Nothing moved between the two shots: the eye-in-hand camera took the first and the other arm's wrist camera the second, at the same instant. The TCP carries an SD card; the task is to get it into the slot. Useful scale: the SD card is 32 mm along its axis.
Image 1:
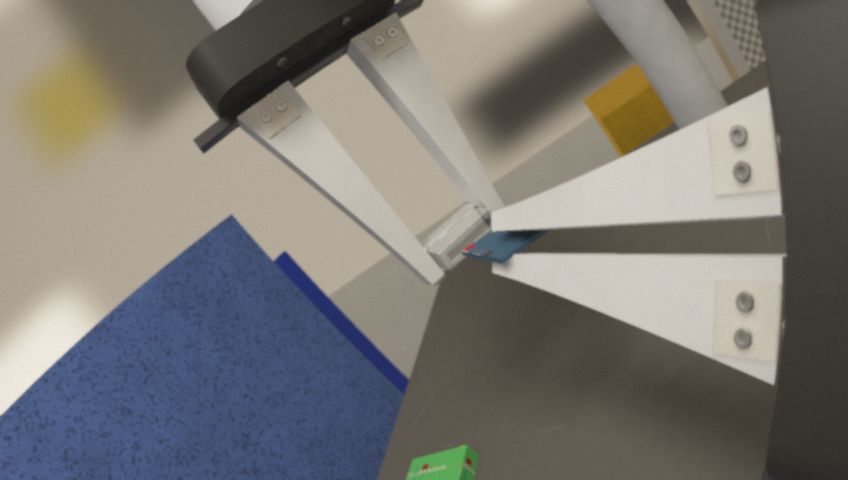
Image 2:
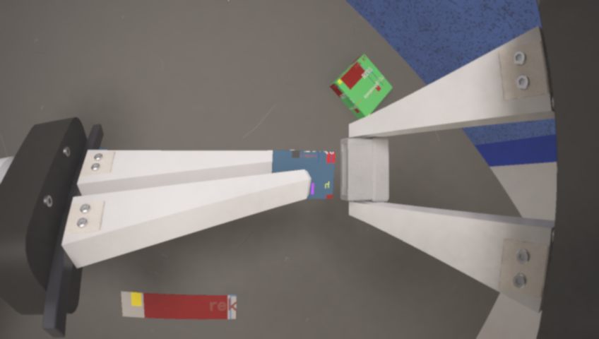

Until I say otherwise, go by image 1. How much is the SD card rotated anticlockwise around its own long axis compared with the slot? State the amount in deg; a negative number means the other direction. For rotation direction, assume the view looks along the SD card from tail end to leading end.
-9
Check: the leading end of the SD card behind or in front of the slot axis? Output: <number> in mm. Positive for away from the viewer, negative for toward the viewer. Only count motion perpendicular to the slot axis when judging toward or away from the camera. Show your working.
Image 1: leading end at [484, 238], slot at [471, 238]
Image 2: leading end at [333, 175], slot at [344, 169]
Let g be the gap along the axis, d the offset away from image 1's camera, and s the offset downward in image 1
s ≈ -0.8 mm
In image 1 it looks 5.4 mm out along the axis: 0.47 g + 0.88 d = 5.4
In image 2 it looks 5.6 mm out along the axis: 0.9 g + 0.31 d + 0.3 s = 5.6
Solving: g = 5.4 mm, d = 3.3 mm
Answer: 3.3
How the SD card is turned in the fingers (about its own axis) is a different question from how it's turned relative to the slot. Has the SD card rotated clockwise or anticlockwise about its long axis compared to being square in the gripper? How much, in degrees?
anticlockwise, 30°
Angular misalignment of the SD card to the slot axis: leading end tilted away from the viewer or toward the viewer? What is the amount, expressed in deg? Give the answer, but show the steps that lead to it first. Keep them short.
Leading end at [484, 238]
30 mm back along its center line: [523, 243]
If it were straight, that would be at [524, 243]
The difference has a component of 0.6 px toward the viewer
At about 2.25 px/mm, that's 0.6 / 2.25 = 0.3 mm
Its tail end leans asin(0.3 / 30) = 1° that way, so its leading end points away from the viewer
Answer: away, 1°
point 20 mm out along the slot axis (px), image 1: [494, 241]
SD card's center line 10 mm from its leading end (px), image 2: [315, 175]
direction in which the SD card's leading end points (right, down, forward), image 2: [0.95, 0.01, 0.30]
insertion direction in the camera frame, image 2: [0.95, 0.00, 0.30]
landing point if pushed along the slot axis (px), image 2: [342, 175]
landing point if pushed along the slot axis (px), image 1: [478, 237]
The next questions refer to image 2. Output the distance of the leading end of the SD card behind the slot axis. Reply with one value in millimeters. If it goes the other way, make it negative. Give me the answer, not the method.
1.8
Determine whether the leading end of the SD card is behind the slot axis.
yes
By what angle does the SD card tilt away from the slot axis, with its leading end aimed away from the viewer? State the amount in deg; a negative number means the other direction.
0
